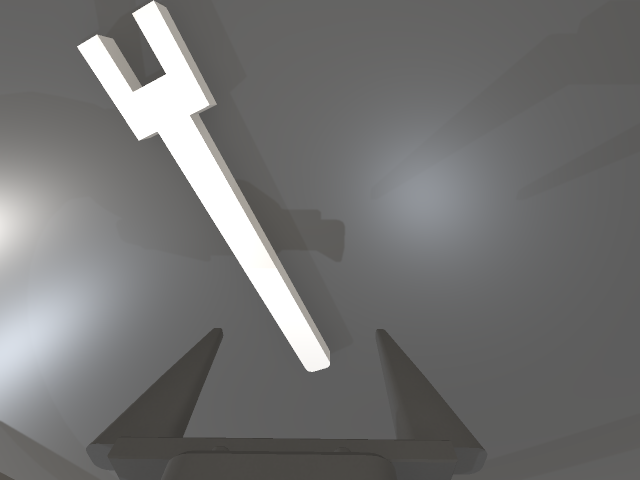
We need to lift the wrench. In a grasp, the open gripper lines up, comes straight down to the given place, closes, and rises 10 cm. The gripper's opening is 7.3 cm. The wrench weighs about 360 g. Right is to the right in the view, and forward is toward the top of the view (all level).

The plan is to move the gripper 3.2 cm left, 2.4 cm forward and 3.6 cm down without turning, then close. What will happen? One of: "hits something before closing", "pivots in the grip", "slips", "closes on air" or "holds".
closes on air

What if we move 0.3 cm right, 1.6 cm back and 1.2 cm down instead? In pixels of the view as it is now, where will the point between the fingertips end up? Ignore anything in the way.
(307, 340)

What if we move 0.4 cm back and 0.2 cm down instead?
(299, 337)
